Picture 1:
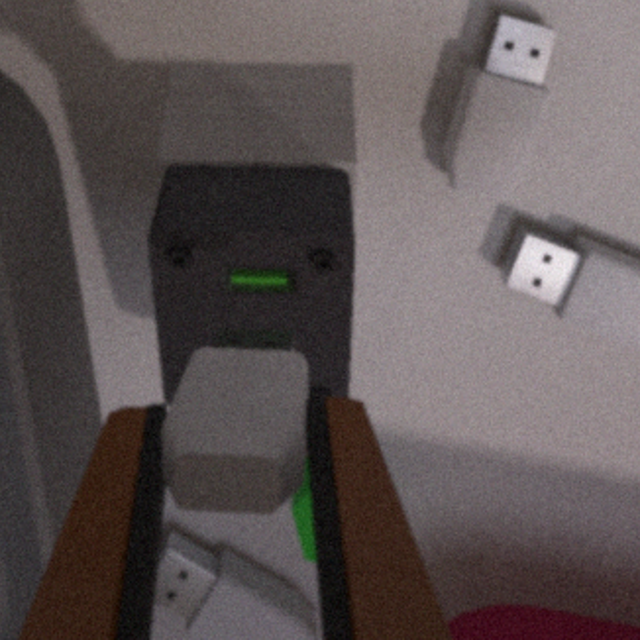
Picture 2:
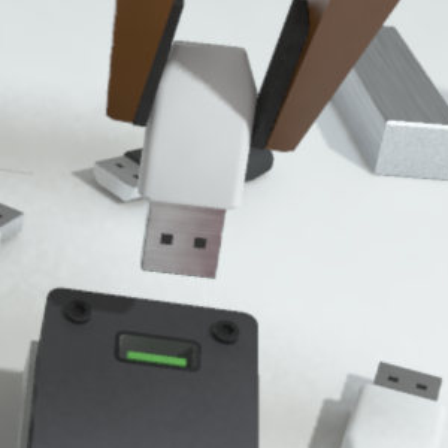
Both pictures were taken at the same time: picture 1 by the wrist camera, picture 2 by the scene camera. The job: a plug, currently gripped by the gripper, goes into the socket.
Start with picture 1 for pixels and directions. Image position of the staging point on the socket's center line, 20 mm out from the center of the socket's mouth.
(250, 390)

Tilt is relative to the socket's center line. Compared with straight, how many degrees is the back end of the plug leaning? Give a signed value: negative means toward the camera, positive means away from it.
-32°

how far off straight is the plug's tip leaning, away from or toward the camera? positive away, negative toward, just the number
+32°

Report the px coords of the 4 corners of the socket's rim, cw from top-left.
(222, 268), (295, 270), (295, 292), (223, 290)

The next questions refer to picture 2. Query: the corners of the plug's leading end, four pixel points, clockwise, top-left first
(139, 263), (213, 271), (216, 279), (140, 270)

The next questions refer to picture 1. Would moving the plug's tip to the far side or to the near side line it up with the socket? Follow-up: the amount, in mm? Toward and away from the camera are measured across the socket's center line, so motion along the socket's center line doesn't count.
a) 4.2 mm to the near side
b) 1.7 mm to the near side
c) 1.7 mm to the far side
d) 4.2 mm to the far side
d

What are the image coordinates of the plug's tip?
(255, 344)

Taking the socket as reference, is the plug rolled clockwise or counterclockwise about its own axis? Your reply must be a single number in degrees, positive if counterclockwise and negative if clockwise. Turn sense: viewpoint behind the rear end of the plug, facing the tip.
0

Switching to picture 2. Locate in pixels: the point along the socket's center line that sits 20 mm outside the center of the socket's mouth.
(178, 272)

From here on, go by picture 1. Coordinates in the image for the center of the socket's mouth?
(258, 280)

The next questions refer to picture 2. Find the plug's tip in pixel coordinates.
(177, 271)

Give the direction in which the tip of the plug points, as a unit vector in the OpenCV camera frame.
[-0.09, 0.96, 0.27]

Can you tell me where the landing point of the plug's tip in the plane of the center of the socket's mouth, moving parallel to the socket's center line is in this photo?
(161, 332)

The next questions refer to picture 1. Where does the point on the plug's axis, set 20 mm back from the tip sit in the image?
(242, 406)

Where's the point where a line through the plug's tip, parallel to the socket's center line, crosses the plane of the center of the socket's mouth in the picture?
(261, 262)

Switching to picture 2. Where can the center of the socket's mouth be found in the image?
(157, 351)

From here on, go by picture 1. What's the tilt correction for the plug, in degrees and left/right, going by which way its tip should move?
3° left

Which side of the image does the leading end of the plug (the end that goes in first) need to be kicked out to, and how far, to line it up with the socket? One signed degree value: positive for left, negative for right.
3°

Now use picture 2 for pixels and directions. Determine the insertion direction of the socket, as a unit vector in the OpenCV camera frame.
[-0.05, 0.67, 0.74]
